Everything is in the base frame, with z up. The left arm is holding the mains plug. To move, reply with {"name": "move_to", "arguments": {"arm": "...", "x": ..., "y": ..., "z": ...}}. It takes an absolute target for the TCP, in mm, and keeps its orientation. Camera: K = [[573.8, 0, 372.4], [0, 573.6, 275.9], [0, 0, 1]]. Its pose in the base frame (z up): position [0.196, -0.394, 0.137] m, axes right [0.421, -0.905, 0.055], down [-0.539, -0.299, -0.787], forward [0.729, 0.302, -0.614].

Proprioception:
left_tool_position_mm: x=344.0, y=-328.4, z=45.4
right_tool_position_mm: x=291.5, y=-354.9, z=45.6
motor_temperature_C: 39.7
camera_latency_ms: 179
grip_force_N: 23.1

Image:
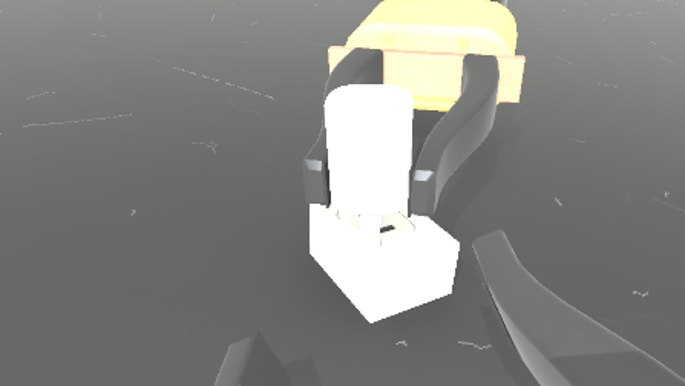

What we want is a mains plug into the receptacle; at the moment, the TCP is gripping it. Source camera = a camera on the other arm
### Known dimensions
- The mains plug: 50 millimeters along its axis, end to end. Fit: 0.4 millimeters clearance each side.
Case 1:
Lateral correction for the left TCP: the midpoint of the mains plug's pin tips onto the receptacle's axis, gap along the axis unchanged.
{"name": "move_to", "arguments": {"arm": "left", "x": 355.7, "y": -324.4, "z": 45.4}}
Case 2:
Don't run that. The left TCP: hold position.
{"name": "move_to", "arguments": {"arm": "left", "x": 344.0, "y": -328.4, "z": 45.4}}
